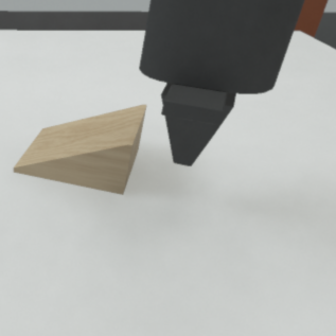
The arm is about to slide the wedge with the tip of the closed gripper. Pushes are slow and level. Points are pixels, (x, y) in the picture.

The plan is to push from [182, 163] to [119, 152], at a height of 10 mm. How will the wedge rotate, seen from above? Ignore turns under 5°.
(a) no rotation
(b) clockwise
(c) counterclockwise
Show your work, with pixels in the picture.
In the picture, it goes mostly left.
The center of mass is at [94, 147].
The push's line passes through the center of mass.
Pushing left, through the center of mass, slides it with almost no turn.
Answer: a
